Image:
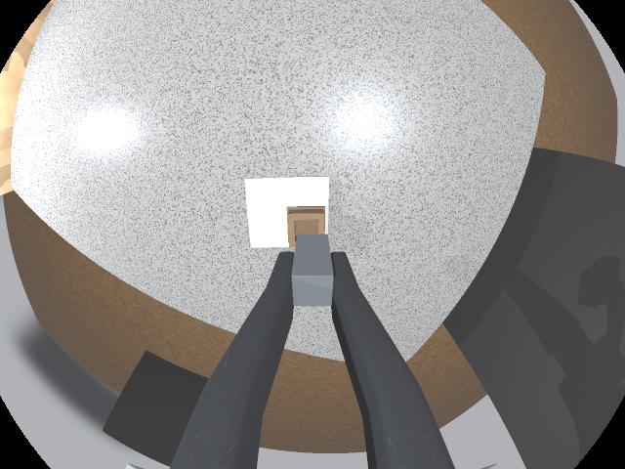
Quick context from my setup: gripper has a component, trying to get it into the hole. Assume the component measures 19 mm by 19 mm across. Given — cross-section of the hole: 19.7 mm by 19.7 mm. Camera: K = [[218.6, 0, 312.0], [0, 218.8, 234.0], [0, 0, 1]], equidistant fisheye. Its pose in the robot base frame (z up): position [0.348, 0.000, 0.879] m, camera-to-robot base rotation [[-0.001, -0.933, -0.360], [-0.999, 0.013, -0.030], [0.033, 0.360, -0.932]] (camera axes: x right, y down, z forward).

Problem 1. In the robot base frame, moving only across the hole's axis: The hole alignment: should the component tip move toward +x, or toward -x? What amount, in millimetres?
5.6 mm -x
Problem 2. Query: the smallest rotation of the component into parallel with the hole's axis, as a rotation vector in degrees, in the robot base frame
[2, 4, 0]
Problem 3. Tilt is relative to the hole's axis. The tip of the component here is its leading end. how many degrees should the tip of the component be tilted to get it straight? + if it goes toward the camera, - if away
-4°
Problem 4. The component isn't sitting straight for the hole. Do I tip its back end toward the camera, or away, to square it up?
Toward
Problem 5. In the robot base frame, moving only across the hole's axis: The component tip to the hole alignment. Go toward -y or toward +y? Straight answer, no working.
+y
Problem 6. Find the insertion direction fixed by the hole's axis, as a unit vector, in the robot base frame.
[0.00, 0.00, -1.00]
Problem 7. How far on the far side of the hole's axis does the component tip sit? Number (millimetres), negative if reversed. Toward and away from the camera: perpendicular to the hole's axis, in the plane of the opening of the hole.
-5.5
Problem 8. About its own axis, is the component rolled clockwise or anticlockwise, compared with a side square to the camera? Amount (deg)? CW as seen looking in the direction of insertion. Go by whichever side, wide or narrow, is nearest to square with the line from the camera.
0 deg
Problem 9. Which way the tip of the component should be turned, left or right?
It should be turned to the left.
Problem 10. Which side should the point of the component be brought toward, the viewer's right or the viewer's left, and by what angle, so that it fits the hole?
The viewer's left, 2°
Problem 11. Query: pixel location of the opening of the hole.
[306, 230]
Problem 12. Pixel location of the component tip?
[312, 247]
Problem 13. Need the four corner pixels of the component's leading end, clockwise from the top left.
[297, 233], [327, 233], [326, 259], [298, 259]
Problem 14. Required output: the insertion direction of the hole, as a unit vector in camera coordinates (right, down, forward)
[-0.03, -0.36, 0.93]
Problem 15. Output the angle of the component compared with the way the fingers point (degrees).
0
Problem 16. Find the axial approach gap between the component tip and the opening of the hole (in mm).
46.0
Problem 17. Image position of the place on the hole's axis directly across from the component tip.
[306, 255]
